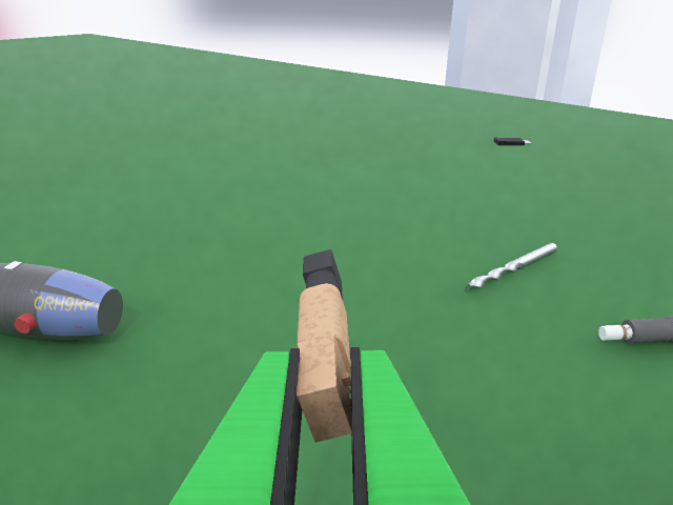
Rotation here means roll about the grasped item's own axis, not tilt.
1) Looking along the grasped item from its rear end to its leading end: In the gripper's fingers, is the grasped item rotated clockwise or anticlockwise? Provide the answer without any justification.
anticlockwise

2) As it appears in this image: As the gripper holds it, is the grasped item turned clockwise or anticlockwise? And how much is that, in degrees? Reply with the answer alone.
15 deg anticlockwise
